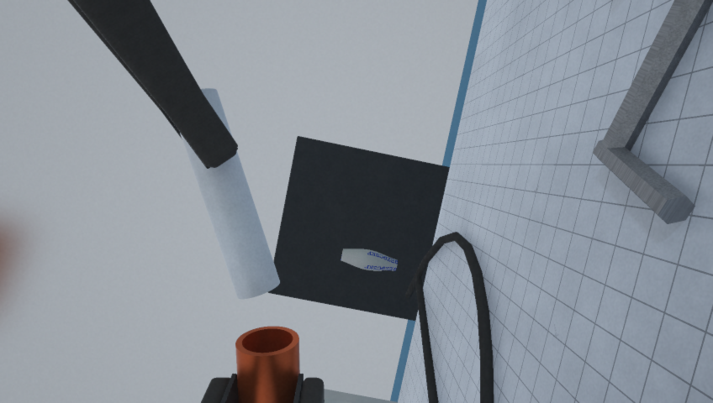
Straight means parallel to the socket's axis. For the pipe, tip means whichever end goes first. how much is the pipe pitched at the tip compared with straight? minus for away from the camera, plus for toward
+4°
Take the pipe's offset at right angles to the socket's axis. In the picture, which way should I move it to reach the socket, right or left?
right
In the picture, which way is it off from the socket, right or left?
left
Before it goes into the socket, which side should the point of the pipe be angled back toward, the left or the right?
It should be angled back toward the left.
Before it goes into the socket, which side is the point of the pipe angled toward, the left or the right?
It's angled toward the right.
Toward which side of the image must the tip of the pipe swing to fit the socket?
Left
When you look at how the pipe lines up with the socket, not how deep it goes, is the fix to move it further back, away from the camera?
No
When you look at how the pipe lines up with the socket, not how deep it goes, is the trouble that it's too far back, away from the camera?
Yes
